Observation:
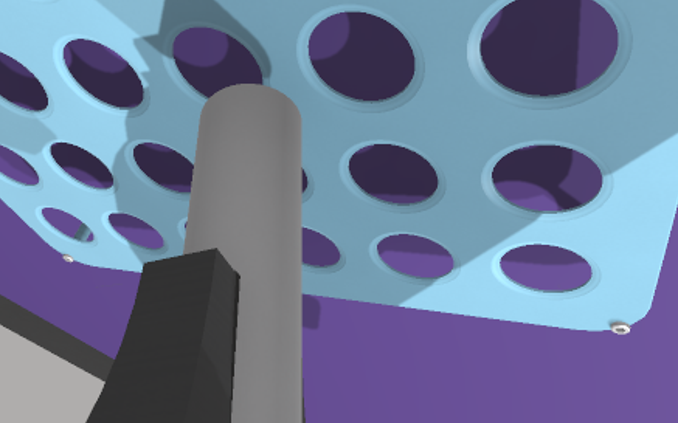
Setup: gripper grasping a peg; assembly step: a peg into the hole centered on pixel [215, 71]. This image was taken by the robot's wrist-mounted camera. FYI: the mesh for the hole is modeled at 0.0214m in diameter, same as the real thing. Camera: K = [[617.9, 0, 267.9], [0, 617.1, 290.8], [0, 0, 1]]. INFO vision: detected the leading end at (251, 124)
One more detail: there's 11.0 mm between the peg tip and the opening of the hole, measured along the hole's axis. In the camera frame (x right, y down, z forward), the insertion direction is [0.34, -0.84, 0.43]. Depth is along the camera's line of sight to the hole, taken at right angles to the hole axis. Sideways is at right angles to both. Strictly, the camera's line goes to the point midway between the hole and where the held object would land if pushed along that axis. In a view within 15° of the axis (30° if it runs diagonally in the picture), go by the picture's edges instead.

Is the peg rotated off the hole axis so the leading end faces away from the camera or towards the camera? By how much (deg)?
11° away

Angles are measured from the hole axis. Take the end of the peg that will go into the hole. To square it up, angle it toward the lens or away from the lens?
Toward the lens

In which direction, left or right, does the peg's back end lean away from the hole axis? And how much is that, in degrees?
15° right

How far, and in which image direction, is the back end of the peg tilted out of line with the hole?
15° to the right
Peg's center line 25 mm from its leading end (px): (245, 220)
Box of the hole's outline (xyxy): [170, 29, 261, 109]
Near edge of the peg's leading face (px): (269, 87)
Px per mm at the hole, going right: 4.7
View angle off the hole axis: 49°
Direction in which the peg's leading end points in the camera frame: [0.03, -0.85, 0.52]
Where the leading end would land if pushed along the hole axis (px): (269, 88)
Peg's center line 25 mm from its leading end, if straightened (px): (204, 219)
